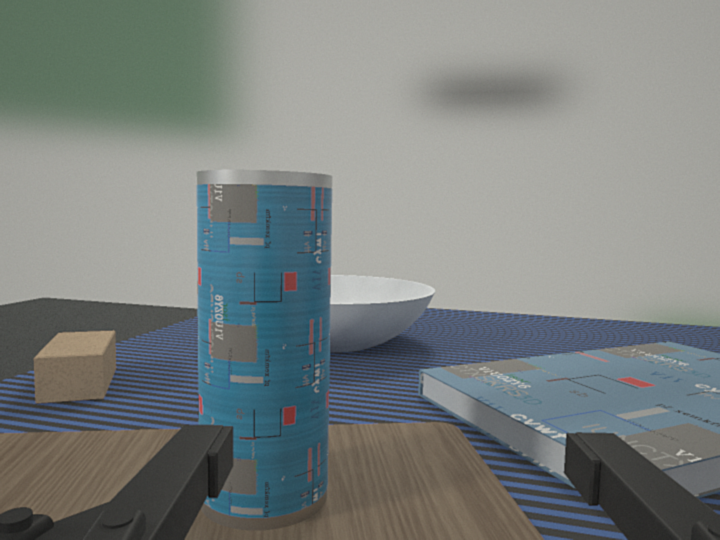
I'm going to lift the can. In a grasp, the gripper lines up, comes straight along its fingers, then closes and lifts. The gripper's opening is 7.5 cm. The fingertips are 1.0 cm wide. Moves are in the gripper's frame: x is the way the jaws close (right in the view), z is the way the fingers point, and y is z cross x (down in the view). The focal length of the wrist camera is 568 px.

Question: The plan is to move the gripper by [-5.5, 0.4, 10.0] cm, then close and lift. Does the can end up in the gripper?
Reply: Yes
